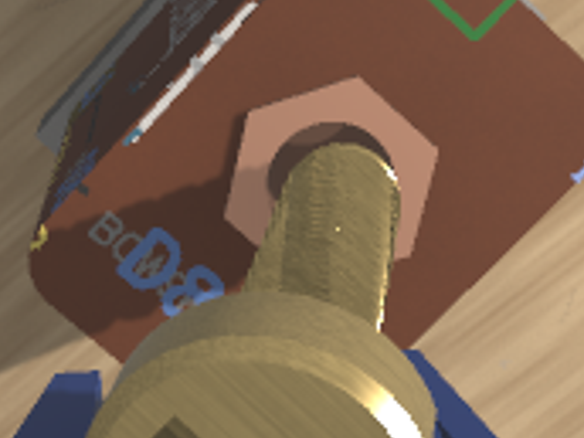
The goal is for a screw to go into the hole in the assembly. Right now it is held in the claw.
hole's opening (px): x=330, y=184
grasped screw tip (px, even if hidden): x=342, y=199
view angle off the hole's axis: 16°
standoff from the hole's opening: 2.2 mm
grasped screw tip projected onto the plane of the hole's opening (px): x=341, y=194

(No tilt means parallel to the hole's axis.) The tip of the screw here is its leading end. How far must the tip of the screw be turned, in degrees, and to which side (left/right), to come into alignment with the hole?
9 degrees, left

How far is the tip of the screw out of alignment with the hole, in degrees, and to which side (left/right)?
9 degrees, right

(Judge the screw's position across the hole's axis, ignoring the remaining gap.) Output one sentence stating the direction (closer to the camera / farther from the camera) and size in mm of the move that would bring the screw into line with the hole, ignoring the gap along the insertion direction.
Move it 1.8 mm closer to the camera.

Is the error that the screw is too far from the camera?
Yes
